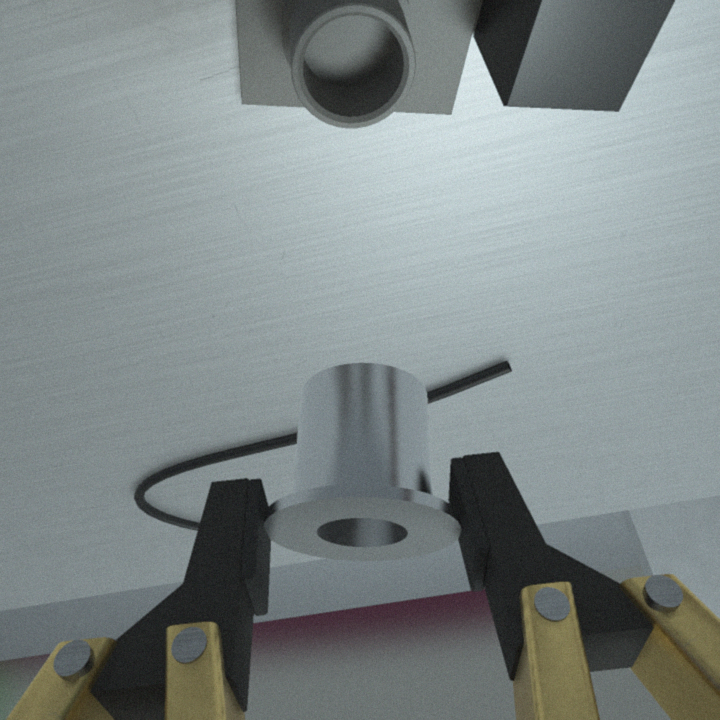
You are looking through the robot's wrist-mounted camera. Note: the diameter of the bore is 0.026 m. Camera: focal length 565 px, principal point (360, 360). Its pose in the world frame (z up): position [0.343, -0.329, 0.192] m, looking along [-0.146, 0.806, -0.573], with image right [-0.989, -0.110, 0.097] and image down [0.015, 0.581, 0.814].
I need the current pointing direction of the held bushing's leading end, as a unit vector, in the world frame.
[-0.11, -0.02, -0.99]
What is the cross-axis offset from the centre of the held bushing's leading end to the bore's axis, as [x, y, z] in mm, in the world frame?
[-3.4, -21.9, 0.0]
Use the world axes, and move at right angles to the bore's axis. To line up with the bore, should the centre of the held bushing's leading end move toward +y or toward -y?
-y
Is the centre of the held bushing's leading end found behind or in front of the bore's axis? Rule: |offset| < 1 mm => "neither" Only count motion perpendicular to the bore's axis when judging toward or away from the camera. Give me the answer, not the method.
Behind
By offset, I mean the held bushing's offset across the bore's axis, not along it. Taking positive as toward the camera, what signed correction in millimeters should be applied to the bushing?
+20.6 mm
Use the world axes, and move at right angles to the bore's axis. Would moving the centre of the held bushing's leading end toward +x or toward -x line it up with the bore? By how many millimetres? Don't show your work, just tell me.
3.4 mm -x
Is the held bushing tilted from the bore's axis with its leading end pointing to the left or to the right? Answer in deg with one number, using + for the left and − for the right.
-6
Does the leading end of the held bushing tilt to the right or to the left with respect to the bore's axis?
Right
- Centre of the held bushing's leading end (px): (364, 398)
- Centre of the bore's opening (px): (354, 72)
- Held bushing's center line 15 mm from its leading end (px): (363, 467)
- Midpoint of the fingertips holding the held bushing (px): (358, 488)
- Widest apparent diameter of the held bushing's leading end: 125 px
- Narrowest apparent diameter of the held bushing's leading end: 65 px
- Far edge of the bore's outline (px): (359, 118)
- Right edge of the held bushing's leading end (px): (427, 395)
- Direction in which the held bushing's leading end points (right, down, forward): [0.02, -0.82, 0.57]
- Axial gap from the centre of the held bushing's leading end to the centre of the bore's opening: 84.1 mm
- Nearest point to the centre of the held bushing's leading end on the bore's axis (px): (398, 330)
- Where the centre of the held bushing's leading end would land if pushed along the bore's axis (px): (334, 147)
